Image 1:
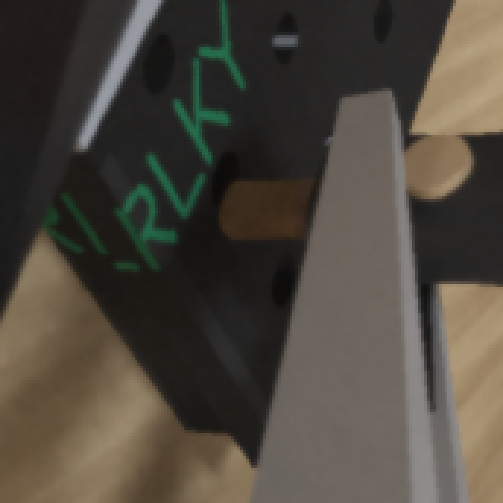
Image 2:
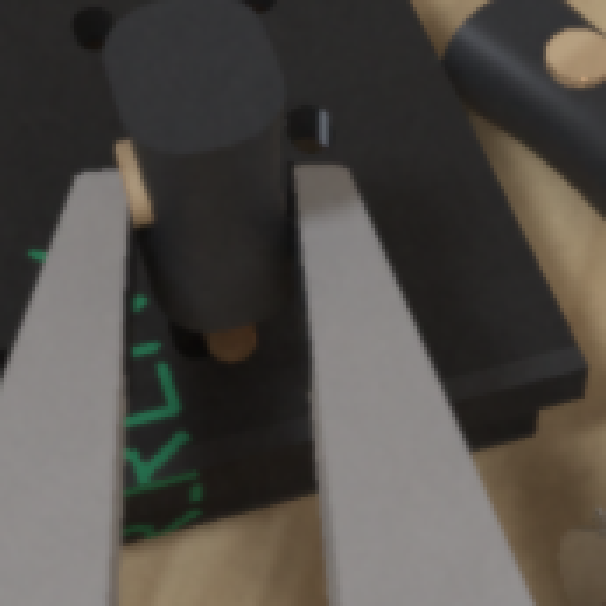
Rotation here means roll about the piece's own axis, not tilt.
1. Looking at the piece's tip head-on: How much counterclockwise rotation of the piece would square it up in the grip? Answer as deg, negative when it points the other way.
13
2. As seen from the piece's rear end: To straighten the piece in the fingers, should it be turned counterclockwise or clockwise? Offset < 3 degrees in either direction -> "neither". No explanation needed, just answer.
clockwise
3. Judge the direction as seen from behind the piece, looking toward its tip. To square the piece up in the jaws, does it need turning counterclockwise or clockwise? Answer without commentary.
clockwise
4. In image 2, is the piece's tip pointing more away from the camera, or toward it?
away
